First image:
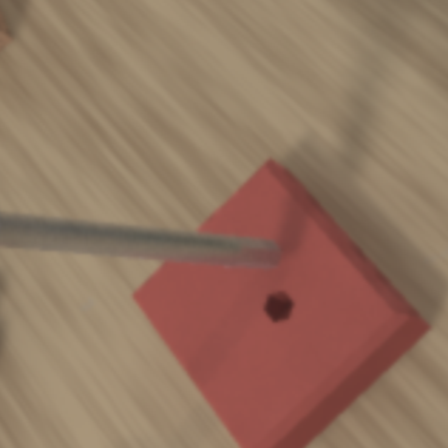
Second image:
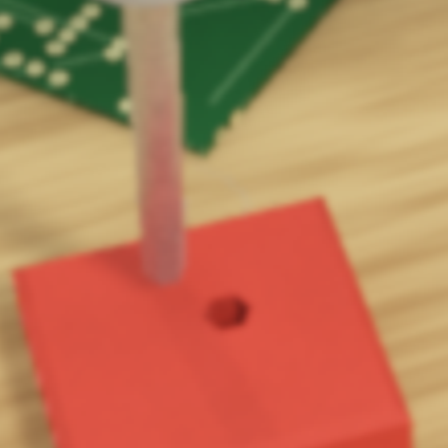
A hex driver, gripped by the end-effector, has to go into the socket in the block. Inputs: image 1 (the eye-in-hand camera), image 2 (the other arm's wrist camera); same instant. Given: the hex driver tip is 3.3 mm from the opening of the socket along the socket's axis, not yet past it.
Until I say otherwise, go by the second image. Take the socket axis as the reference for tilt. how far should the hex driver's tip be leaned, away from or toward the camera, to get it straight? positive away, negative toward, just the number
-16°
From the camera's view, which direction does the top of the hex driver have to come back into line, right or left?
Left
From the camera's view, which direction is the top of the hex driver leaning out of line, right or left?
Right
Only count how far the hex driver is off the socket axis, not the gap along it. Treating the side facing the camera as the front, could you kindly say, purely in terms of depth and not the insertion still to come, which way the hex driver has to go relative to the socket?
Toward the front
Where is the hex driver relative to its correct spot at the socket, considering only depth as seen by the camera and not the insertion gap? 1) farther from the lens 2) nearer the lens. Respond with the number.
1
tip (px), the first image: (271, 254)
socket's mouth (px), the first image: (278, 306)
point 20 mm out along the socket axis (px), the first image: (215, 272)
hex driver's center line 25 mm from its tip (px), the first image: (159, 244)
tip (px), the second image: (164, 268)
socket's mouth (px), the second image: (227, 312)
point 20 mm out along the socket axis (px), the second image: (211, 175)
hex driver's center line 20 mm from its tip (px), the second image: (159, 174)
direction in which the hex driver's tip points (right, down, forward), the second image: [-0.10, 0.48, 0.87]
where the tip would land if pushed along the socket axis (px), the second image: (167, 290)
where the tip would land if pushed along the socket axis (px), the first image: (281, 260)
